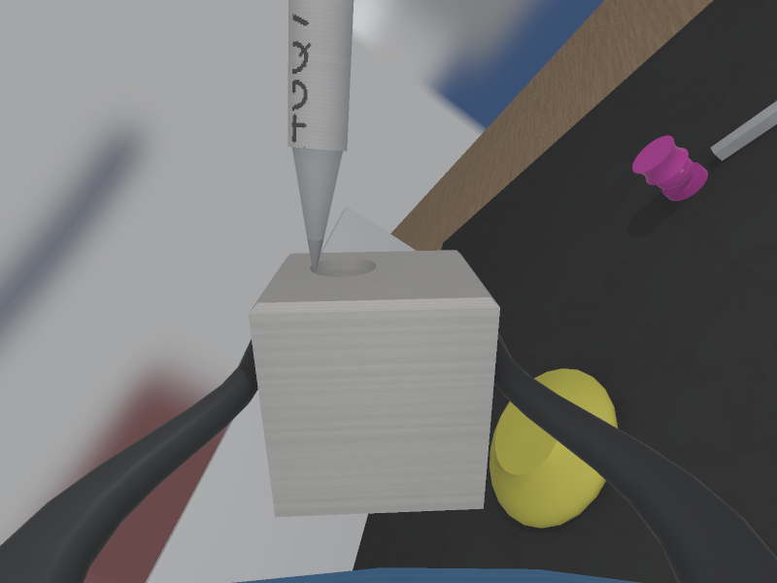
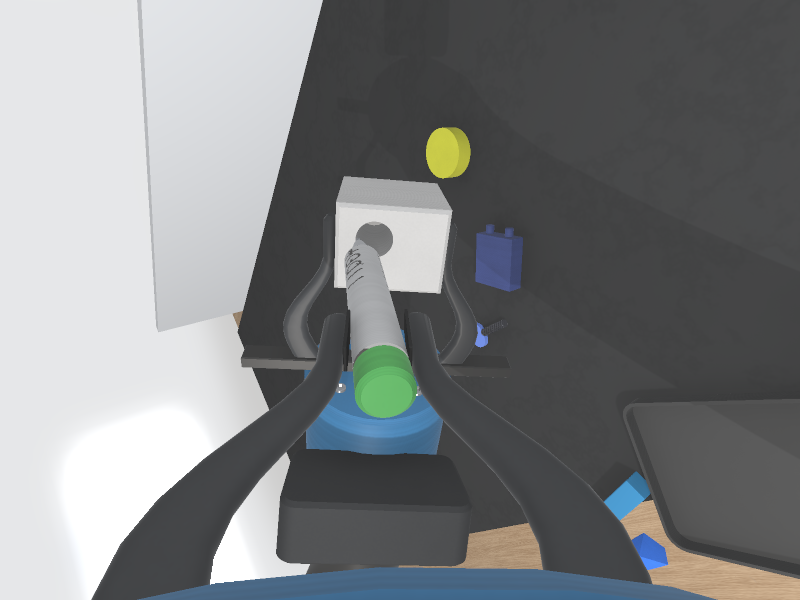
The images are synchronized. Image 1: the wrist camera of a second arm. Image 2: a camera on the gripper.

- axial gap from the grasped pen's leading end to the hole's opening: 0 mm
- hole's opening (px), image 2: [374, 239]
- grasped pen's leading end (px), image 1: [314, 266]
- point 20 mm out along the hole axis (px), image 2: [374, 261]
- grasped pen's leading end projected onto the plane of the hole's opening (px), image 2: [358, 238]
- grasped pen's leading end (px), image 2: [358, 239]
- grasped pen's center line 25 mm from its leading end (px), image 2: [362, 264]
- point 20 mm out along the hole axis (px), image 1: [338, 164]
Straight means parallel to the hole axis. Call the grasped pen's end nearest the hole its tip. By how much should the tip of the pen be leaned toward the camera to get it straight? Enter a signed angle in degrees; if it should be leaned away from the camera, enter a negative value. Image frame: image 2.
2.2°
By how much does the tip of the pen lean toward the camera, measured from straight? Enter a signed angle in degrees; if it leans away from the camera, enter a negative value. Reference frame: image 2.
-2.2°
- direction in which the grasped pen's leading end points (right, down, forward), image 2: [-0.14, -0.41, 0.90]
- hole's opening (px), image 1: [343, 266]
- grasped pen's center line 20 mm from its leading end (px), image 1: [317, 164]
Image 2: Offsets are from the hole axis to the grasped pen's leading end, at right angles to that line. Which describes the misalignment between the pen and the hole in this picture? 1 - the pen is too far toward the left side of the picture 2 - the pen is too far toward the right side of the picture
1
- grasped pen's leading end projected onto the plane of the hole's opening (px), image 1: [314, 267]
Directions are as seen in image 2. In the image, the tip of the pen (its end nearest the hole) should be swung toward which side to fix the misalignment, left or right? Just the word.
right
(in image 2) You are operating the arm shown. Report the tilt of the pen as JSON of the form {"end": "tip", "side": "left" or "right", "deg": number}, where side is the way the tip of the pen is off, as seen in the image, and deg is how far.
{"end": "tip", "side": "left", "deg": 5.1}
